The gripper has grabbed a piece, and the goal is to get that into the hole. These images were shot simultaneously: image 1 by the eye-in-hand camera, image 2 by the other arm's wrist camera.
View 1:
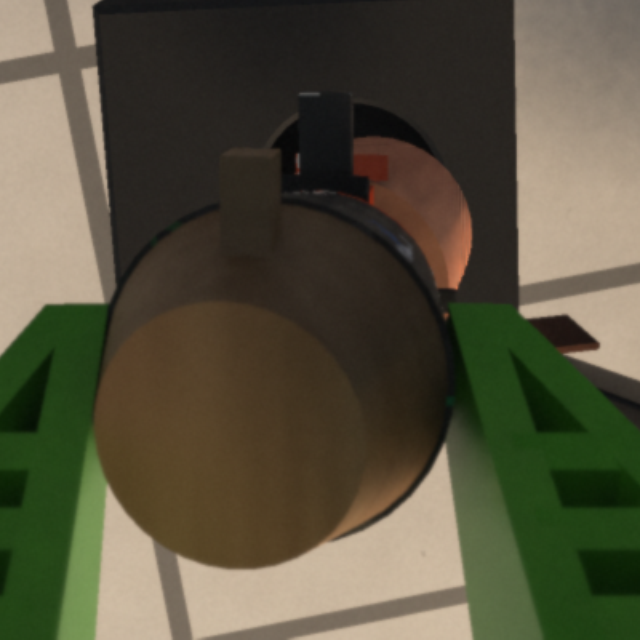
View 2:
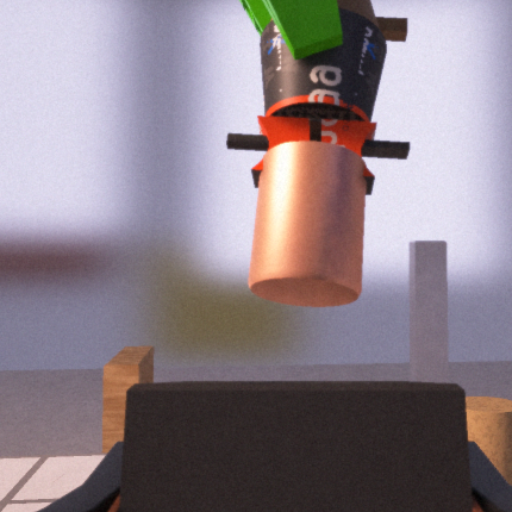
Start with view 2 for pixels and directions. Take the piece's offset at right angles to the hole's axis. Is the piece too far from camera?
No
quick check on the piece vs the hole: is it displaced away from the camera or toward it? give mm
toward the camera, 2.9 mm
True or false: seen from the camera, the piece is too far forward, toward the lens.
True
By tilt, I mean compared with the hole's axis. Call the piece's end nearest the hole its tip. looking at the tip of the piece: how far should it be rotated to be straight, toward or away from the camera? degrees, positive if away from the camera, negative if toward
+8°
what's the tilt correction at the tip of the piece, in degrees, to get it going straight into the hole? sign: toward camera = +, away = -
-8°
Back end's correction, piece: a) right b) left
b
